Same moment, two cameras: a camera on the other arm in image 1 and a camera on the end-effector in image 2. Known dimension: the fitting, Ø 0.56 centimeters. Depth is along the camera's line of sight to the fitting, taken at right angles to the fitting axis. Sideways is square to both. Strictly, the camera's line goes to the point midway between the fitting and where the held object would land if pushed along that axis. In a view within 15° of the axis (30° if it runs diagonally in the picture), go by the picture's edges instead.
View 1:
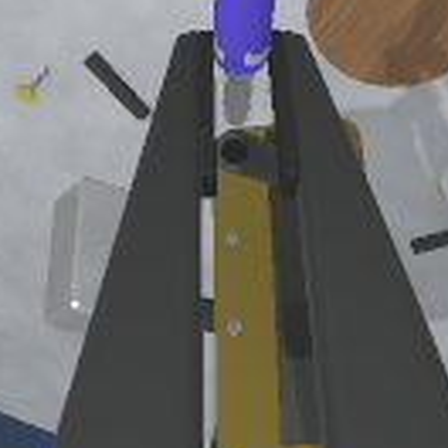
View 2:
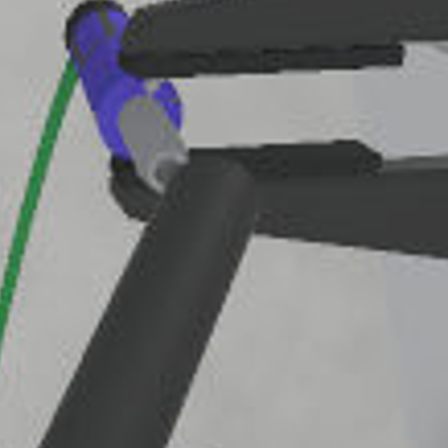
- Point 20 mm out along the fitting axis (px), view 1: [231, 165]

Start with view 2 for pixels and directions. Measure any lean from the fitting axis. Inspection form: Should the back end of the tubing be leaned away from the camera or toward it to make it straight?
The back end should be leaned 4° toward the camera.
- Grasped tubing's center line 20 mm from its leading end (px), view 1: [258, 159]
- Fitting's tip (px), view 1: [235, 117]
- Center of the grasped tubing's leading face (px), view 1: [234, 151]
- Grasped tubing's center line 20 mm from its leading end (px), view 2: [152, 334]
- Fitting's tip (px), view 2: [168, 172]
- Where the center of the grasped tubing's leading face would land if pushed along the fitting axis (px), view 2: [198, 171]
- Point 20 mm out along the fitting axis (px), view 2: [202, 239]
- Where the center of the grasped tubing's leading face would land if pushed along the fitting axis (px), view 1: [236, 130]
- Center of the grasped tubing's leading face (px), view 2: [213, 197]

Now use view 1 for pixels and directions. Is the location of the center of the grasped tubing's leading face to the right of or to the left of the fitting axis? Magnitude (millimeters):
0.3 mm right
